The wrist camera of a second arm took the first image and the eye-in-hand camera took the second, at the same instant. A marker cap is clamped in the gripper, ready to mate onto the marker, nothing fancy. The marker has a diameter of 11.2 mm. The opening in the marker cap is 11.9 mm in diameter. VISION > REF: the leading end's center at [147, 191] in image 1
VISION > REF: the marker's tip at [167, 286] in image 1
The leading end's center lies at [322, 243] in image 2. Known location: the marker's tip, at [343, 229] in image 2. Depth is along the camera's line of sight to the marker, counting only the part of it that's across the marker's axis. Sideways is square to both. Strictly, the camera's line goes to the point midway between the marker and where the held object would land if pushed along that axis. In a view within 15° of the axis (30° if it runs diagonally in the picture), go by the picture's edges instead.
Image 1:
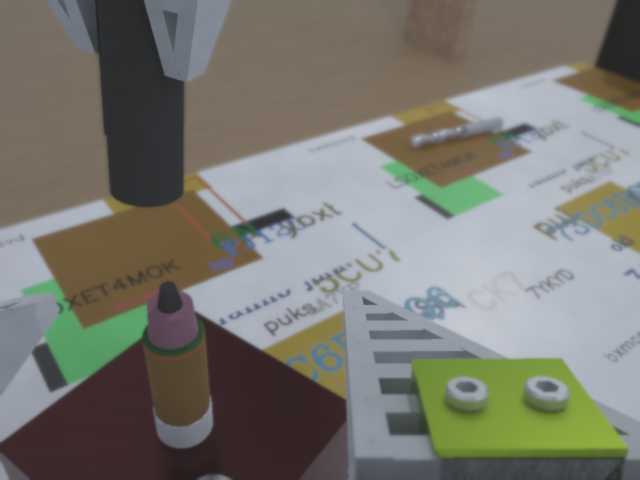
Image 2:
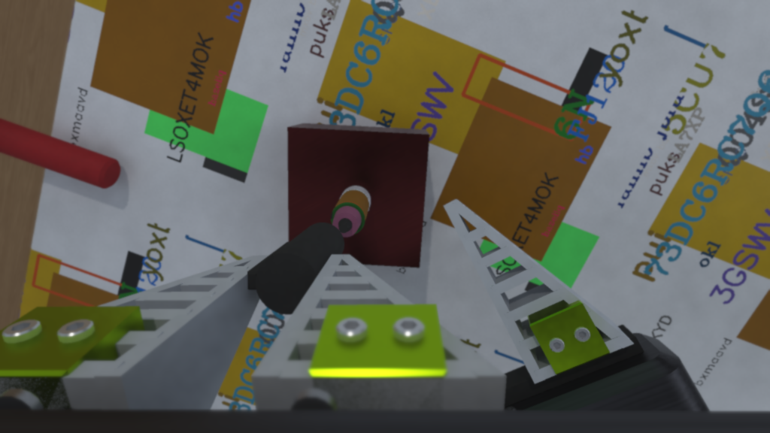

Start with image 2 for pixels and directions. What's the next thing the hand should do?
Swing the marker cap's back end 3.4° right and 6.4° away from the camera, pivoting on its leading end. Move the marker cap 4.3 mm right. Then slide it straight on.
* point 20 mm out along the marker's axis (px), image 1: [157, 208]
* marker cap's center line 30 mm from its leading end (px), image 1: [142, 35]
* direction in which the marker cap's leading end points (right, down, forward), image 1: [-0.11, 0.86, 0.50]
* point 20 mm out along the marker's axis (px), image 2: [336, 246]
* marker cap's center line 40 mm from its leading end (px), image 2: [293, 276]
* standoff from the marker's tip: 21.8 mm
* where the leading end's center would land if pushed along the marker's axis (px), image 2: [332, 225]
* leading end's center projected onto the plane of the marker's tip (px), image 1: [158, 275]
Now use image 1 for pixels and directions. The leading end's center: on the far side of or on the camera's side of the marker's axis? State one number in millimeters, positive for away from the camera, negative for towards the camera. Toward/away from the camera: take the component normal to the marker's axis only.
4.0
